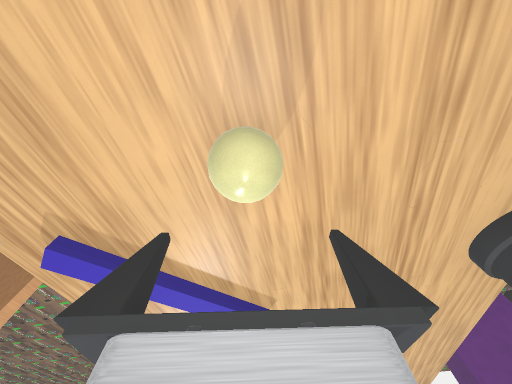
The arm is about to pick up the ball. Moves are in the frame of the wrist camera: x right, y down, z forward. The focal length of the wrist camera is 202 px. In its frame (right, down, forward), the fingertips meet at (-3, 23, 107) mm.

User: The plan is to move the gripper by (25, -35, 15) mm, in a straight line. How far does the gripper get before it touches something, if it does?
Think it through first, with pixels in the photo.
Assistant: Path of the gripper's tip: (250, 234) to (293, 170)
Height above the table: 57 mm to 26 mm
After 37 mm, a finger hits the ball at (212, 179).
Answer: About 37 mm
